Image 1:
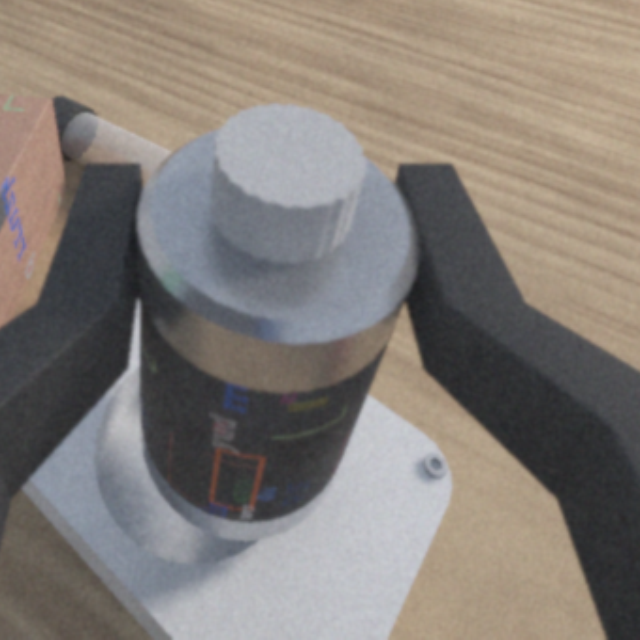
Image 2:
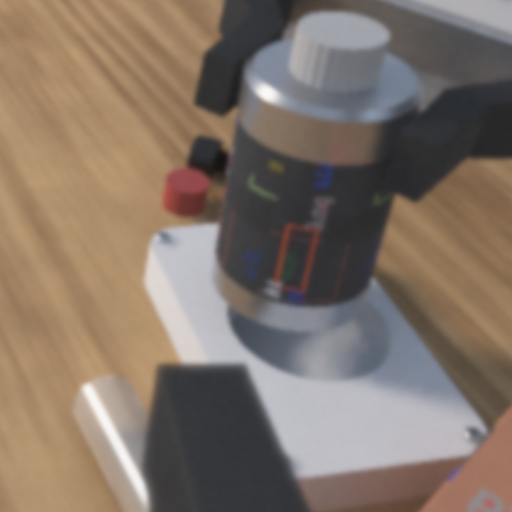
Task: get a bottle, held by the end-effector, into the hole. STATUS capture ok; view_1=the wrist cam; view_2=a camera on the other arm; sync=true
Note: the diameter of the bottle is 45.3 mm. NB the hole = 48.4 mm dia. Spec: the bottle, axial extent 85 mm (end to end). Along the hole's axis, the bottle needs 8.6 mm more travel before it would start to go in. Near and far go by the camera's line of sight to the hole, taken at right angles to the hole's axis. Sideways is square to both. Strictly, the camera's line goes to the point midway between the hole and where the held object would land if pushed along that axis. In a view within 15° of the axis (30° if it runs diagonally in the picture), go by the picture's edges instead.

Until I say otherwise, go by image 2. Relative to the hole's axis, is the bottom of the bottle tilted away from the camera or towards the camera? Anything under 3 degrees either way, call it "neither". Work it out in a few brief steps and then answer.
If it were straight, the bottle would be seen about 51° from end-on
It's seen about 53° from end-on
Its rear end leans 53 - 51 = 2° away from the camera, so its bottom points towards the camera
Answer: neither
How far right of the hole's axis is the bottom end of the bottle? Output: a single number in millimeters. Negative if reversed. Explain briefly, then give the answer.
Bottom at (286, 286), hole at (307, 323)
Gap along the axis ≈ 8.6 mm
Pushed straight in, it lands at (280, 307)
Its miss has a component of 30.7 px left
Scale that way ≈ 3.44 px/mm
Offset = 30.7 / 3.44 = 8.9 mm
Answer: -8.9
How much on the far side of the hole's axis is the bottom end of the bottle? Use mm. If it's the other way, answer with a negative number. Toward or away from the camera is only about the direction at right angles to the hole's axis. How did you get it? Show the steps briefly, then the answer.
Image 2: bottom at (286, 286), hole at (307, 323)
Image 1: bottom at (240, 426), hole at (198, 440)
Let g be the gap along the axis, d the offset away from image 2's camera, and s the offset to the right in image 2
s ≈ -8.9 mm
In image 2 it looks 8.8 mm out along the axis: 0.76 g + 0.65 d + 0.01 s = 8.8
In image 1 it looks 2.7 mm out along the axis: 0.42 g - 0.87 d - 0.24 s = 2.7
Solving: g = 8.7 mm, d = 3.5 mm
Answer: 3.5
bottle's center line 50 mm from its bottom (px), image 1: (264, 293)
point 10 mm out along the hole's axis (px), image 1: (198, 419)
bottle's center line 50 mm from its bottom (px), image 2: (317, 146)
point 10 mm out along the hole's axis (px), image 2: (315, 298)
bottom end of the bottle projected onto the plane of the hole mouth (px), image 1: (238, 444)
